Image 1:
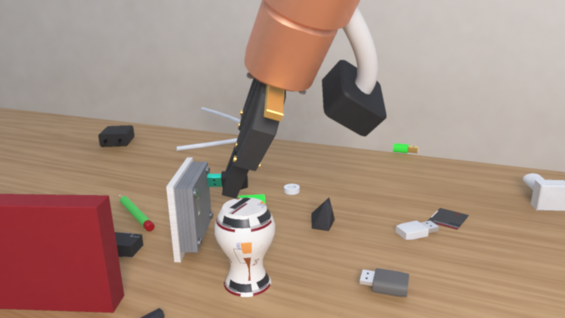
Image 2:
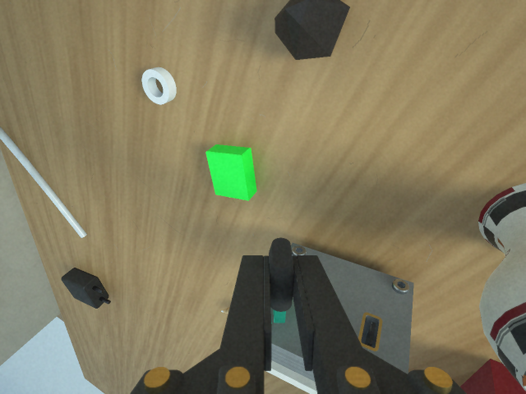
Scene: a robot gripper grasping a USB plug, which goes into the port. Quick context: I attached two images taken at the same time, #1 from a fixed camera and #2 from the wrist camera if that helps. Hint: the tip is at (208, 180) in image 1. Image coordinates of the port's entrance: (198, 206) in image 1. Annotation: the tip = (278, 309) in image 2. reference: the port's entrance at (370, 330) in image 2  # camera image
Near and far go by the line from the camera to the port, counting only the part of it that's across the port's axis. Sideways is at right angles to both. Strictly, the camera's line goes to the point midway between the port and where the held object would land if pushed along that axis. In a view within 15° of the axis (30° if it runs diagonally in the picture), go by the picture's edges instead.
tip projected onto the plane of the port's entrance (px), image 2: (278, 311)
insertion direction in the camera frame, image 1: [-1.00, 0.00, 0.06]
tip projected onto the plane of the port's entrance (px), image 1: (206, 180)

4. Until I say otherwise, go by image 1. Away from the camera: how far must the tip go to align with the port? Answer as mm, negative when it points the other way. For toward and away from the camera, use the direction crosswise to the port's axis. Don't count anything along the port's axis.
-29
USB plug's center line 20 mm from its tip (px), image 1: (231, 180)
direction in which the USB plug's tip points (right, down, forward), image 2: [0.00, 0.82, 0.57]
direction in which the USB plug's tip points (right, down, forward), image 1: [-1.00, -0.01, 0.04]

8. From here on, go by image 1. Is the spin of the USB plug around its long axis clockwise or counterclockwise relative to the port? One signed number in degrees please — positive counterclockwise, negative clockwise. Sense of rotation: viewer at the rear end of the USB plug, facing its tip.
25
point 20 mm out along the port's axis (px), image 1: (224, 206)
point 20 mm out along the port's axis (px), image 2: (383, 300)
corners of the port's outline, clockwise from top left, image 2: (366, 314), (379, 319), (375, 348), (360, 342)
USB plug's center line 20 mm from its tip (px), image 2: (280, 277)
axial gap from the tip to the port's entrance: 1 mm

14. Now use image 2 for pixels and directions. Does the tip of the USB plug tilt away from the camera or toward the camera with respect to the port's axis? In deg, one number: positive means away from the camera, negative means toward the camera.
-1

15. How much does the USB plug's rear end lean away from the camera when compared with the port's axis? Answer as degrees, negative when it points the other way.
1
